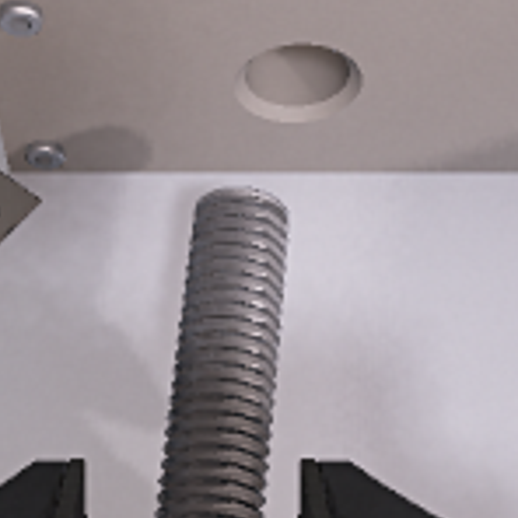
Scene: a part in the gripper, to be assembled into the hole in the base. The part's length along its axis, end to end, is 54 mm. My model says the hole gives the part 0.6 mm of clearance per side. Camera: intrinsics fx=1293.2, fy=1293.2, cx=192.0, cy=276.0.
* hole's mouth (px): (297, 85)
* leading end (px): (242, 211)
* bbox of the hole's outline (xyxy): [245, 52, 350, 115]
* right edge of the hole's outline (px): (350, 82)
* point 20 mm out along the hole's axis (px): (304, 222)
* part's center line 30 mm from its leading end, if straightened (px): (247, 442)
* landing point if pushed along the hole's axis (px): (240, 104)
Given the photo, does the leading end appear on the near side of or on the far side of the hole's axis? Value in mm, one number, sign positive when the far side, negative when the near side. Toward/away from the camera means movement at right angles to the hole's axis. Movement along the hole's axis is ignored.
3.5
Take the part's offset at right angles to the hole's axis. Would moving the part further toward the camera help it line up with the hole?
Yes
